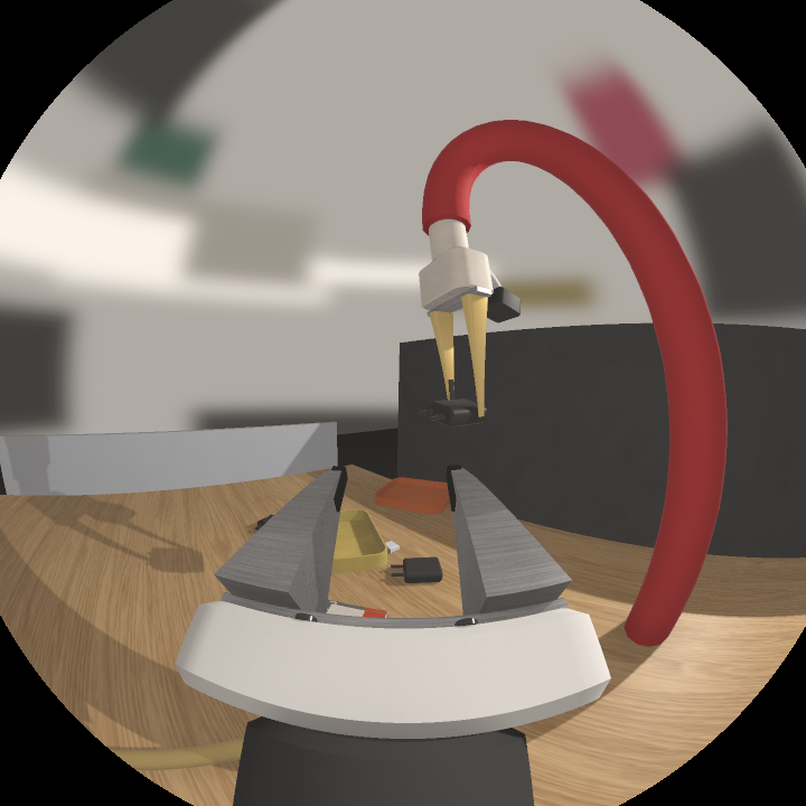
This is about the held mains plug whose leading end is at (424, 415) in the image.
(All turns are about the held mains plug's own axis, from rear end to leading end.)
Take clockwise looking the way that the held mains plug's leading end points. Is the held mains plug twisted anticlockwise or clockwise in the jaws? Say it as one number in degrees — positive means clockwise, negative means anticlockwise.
-14
